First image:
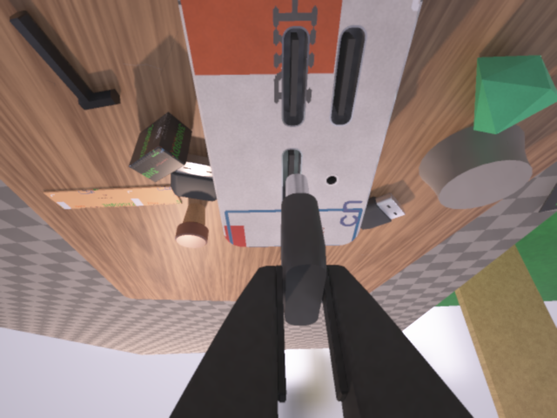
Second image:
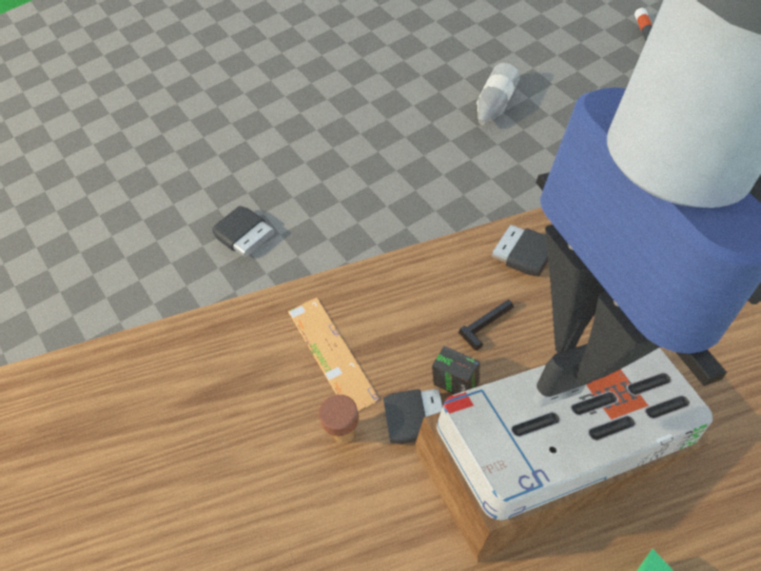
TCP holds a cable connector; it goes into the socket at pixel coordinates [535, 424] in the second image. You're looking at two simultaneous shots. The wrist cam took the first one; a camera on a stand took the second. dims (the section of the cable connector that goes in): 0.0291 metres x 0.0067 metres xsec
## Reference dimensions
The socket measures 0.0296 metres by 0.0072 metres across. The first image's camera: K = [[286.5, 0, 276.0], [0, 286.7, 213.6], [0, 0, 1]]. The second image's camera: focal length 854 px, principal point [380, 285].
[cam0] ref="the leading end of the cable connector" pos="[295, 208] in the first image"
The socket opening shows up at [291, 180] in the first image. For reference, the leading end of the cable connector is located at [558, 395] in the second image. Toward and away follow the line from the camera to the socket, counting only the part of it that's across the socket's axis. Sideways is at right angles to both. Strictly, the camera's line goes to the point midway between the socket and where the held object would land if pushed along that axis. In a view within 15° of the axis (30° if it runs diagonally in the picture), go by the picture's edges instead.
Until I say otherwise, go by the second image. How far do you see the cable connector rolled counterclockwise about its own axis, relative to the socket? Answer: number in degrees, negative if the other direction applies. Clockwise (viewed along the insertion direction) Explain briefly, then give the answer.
Across its leading end, its midline runs from [554, 390] to [561, 400]
Matched to the socket, that would run from [554, 390] to [561, 400]
So it's rolled about 0°
Final answer: 0
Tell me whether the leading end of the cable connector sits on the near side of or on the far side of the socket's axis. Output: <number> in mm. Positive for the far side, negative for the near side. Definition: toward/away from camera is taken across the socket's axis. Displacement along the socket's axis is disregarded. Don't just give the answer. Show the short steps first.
The second image: leading end at [558, 395], socket at [535, 424]
The first image: leading end at [295, 208], socket at [291, 180]
Let g be the gap along the axis, d the offset away from the second image's camera, and s the offset to the right in the second image
s ≈ 3.5 mm
In the second image it looks 18.6 mm out along the axis: 0.61 g + 0.79 d = 18.6
In the first image it looks 9.5 mm out along the axis: 0.6 g - 0.69 d - 0.4 s = 9.5
Solving: g = 24.0 mm, d = 5.0 mm
Final answer: 5.0
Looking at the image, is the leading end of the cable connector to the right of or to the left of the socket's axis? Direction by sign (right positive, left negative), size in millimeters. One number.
3.5
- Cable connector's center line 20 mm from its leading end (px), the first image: [299, 255]
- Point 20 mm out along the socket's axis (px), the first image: [294, 213]
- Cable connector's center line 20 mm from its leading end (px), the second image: [570, 372]
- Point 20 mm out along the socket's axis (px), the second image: [546, 402]
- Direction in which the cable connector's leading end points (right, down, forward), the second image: [-0.14, 0.67, 0.73]
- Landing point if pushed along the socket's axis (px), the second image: [545, 420]
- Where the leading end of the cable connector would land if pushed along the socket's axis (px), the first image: [291, 168]
